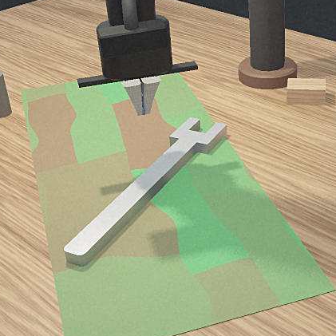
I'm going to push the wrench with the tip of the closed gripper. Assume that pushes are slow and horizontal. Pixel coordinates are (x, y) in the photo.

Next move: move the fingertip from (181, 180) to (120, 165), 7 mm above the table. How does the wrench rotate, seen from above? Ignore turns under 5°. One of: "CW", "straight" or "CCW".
CCW
